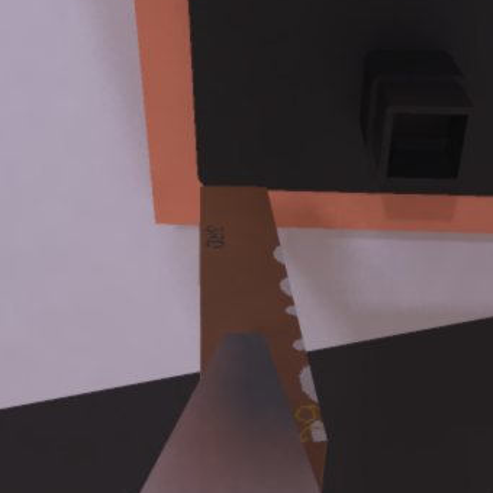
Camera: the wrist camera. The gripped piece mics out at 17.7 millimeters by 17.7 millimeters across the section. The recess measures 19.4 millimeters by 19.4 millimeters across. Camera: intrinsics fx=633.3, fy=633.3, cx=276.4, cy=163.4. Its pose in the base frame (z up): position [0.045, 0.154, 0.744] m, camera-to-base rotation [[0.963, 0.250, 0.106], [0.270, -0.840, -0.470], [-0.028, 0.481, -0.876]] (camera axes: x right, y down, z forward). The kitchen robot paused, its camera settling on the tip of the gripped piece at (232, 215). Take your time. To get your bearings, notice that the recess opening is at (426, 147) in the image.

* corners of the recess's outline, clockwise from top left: (393, 113), (468, 114), (457, 179), (386, 177)
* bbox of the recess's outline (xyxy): [386, 113, 468, 179]
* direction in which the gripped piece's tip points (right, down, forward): [-0.11, -0.39, 0.92]
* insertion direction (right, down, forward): [0.03, -0.48, 0.88]
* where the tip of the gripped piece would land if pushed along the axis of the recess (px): (235, 199)
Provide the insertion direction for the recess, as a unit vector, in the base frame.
[0.00, 0.00, -1.00]
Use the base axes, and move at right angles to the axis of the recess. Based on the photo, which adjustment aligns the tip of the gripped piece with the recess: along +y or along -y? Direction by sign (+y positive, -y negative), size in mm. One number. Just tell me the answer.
30.7
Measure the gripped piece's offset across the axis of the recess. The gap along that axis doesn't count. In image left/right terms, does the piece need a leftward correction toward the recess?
No
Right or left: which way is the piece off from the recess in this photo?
It's off to the left.
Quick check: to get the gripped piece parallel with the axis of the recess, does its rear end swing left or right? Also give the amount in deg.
left, 9°
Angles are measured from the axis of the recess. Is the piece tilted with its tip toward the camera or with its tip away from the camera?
It's tilted 5° with its tip away from the camera.
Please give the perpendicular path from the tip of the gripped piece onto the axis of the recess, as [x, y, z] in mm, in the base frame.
[45.2, 30.7, 0.0]
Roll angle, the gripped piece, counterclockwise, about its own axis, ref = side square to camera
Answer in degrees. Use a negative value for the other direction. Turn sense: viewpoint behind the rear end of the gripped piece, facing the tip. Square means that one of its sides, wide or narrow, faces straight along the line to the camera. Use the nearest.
-7
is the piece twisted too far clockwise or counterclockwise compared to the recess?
clockwise
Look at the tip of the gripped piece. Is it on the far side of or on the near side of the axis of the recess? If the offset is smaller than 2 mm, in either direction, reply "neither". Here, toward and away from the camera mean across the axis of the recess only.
far side
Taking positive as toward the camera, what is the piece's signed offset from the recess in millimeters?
-11.4 mm
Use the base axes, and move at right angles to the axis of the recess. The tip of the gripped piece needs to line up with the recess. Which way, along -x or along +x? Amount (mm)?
+x, 45.2 mm
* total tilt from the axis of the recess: 10°
